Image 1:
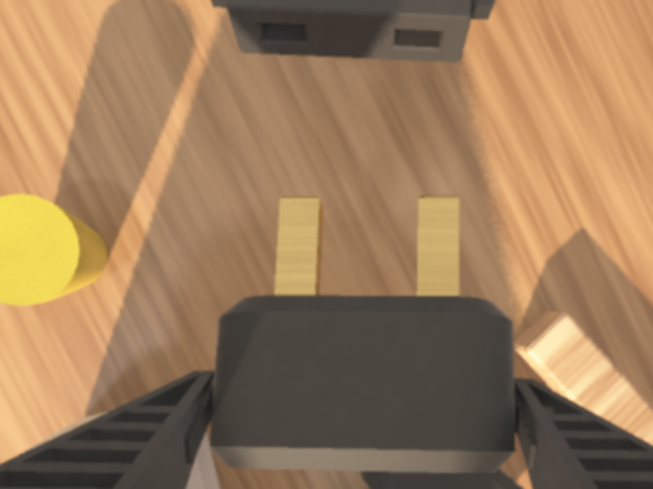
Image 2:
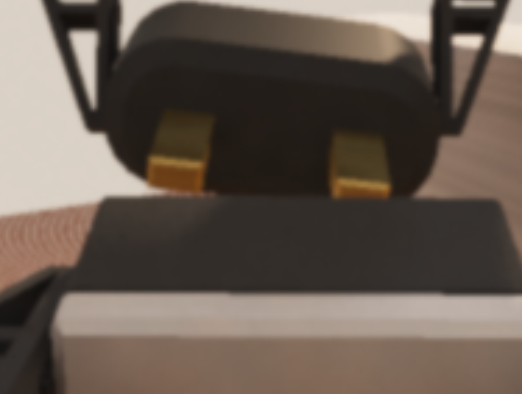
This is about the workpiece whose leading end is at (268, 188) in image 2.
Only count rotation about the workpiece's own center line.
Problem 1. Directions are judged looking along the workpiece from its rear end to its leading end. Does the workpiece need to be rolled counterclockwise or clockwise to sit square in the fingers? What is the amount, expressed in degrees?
Clockwise, 7 deg
